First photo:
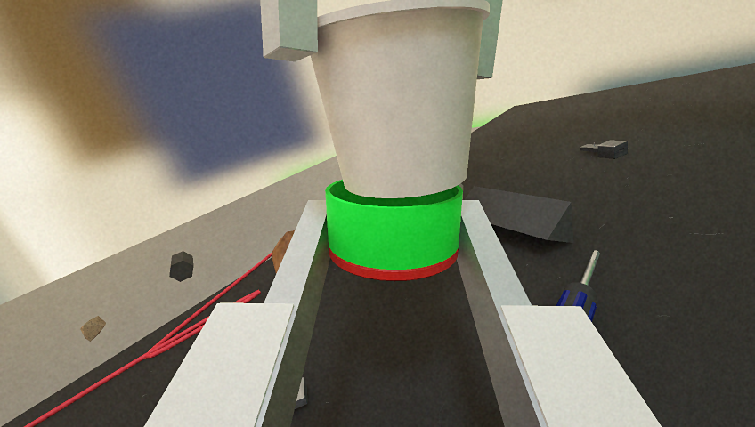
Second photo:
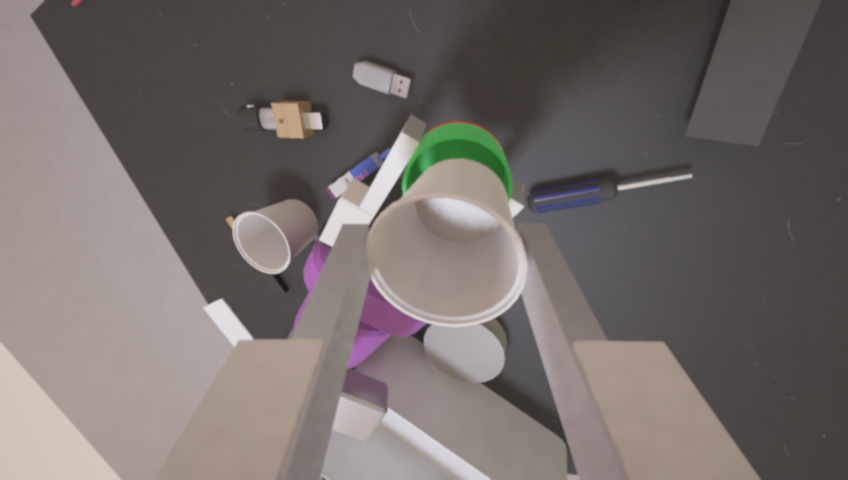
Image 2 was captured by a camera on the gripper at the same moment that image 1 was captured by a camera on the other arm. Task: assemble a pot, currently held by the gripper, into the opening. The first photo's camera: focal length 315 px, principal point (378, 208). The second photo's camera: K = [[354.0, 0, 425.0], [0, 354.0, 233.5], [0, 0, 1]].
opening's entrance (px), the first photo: (393, 187)
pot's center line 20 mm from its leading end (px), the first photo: (399, 116)
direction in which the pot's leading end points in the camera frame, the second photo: [0.20, -0.52, 0.83]
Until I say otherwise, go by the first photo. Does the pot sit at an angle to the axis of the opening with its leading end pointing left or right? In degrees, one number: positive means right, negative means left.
5
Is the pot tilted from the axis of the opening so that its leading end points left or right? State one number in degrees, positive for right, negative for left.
5
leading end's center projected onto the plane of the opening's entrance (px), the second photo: (459, 199)
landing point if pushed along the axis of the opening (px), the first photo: (404, 190)
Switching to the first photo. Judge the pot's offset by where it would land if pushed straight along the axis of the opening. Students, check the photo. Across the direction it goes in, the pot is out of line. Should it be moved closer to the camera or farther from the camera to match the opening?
Farther
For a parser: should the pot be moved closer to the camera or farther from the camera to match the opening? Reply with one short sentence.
It should be moved farther from the camera.
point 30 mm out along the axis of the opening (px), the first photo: (394, 98)
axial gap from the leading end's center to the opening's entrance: 4.5 mm
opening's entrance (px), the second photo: (456, 189)
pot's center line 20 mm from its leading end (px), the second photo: (453, 227)
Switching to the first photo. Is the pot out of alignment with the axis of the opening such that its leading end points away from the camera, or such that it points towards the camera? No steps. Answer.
away
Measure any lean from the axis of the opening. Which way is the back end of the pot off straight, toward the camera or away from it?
Toward the camera, by 4°.
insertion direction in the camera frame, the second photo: [0.08, -0.52, 0.85]
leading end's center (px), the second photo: (459, 204)
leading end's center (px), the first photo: (404, 177)
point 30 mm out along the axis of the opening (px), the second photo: (456, 223)
